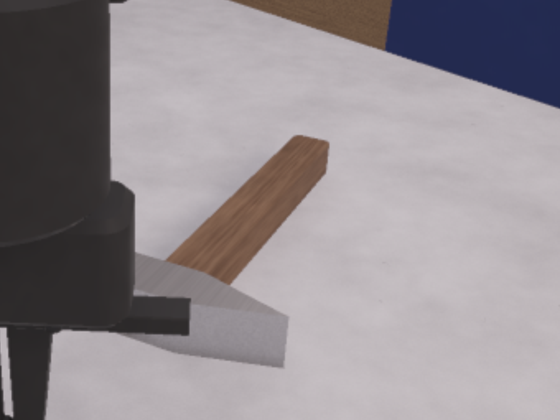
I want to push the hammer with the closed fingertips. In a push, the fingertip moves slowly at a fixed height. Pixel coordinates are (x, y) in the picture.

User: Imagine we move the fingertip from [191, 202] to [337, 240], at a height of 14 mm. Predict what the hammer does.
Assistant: It slides, and turns clockwise by about 35° (seen from above).
